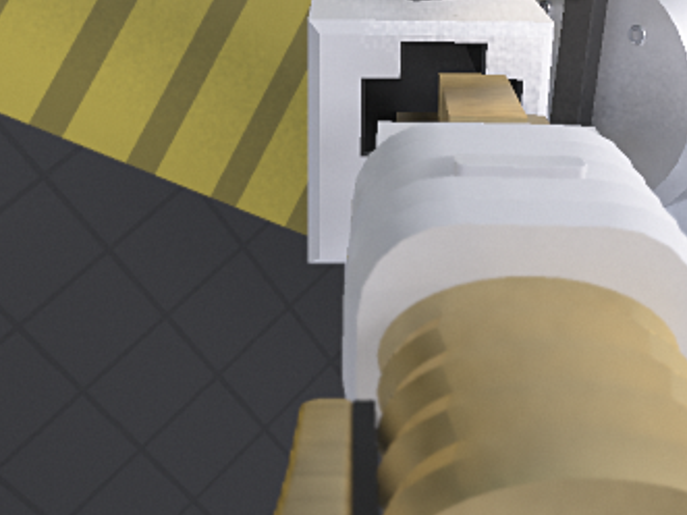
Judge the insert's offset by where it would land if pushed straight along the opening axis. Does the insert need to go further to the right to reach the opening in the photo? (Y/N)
N

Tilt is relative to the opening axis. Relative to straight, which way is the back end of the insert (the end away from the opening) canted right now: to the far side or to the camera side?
Camera side
